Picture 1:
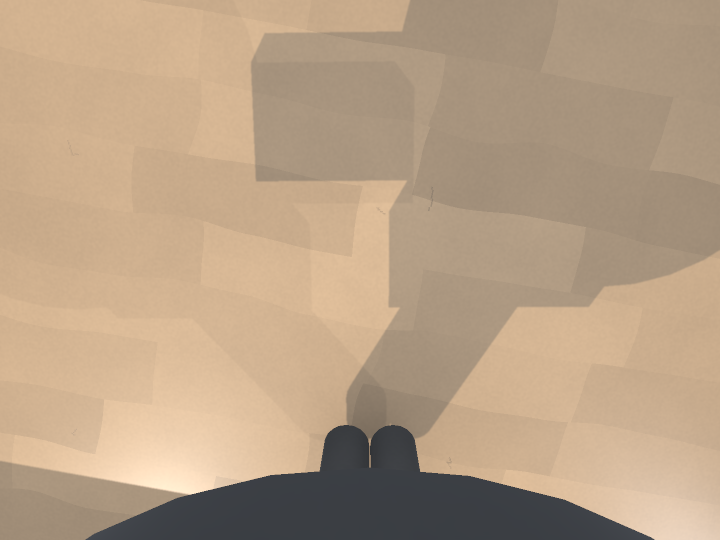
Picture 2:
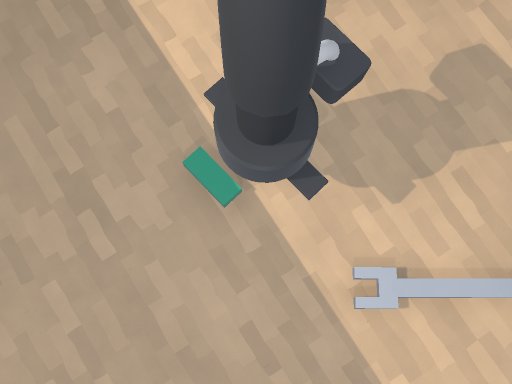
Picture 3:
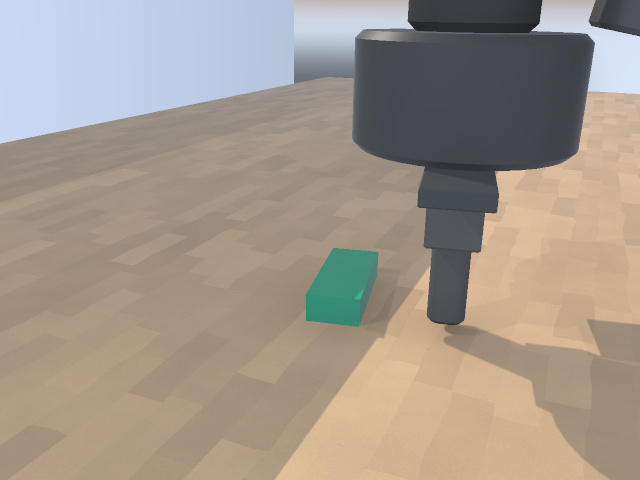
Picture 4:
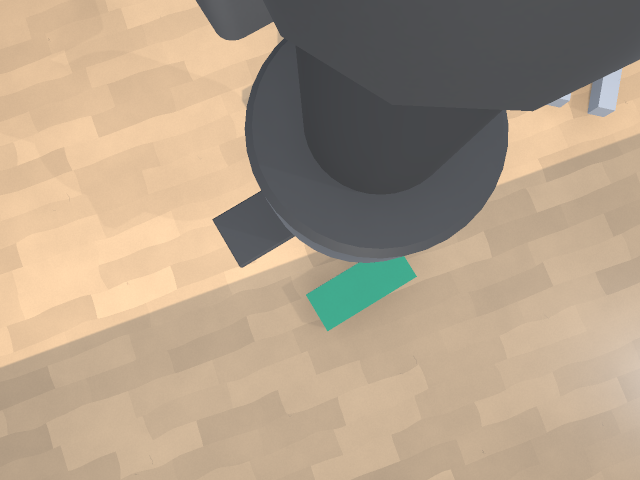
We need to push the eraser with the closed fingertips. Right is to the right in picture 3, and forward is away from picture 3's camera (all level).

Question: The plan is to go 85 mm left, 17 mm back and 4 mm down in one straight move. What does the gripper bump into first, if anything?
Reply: The eraser
